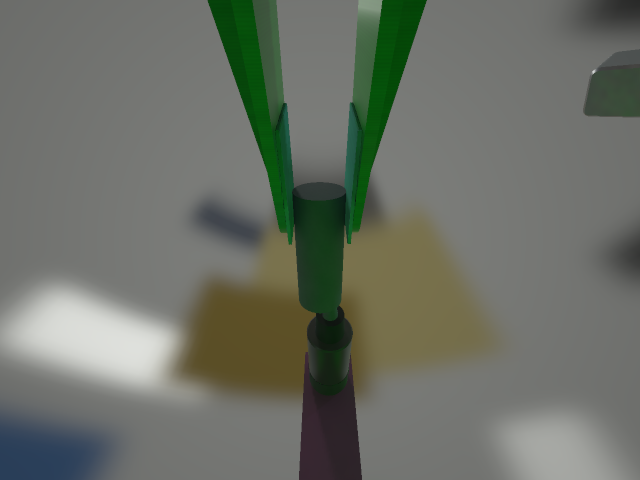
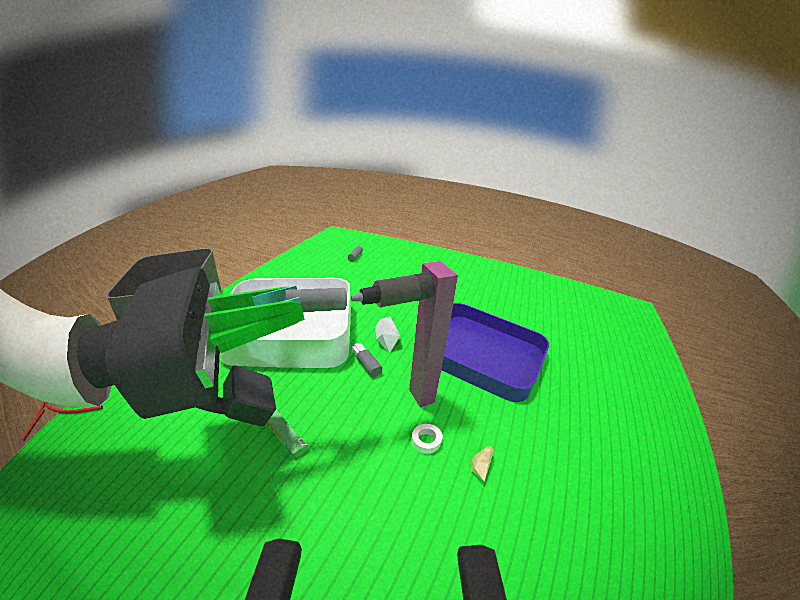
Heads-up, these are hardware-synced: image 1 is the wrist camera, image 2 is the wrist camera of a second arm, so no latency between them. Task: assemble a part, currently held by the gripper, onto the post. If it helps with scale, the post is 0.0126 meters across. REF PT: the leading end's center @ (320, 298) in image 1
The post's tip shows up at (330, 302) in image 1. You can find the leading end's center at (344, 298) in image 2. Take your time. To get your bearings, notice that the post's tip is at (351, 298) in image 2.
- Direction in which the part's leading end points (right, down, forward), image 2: [0.90, -0.05, 0.43]
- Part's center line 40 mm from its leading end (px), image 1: (319, 194)

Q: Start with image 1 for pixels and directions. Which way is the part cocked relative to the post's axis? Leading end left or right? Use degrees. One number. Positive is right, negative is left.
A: 0
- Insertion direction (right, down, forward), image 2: [0.92, -0.17, 0.36]
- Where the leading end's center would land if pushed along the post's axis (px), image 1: (320, 305)

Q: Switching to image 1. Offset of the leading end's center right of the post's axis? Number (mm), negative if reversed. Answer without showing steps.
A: -3.9

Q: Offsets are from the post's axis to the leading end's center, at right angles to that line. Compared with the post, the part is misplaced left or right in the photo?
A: Left
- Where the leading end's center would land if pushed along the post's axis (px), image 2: (349, 297)
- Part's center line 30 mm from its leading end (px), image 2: (301, 300)

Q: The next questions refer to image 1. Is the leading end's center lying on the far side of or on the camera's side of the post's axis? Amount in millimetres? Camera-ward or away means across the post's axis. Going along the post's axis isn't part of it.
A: Camera's side, 1.6 mm
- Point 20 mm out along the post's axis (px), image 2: (323, 303)

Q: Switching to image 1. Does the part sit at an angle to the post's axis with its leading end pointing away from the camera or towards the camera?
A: Towards
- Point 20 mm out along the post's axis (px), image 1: (331, 263)
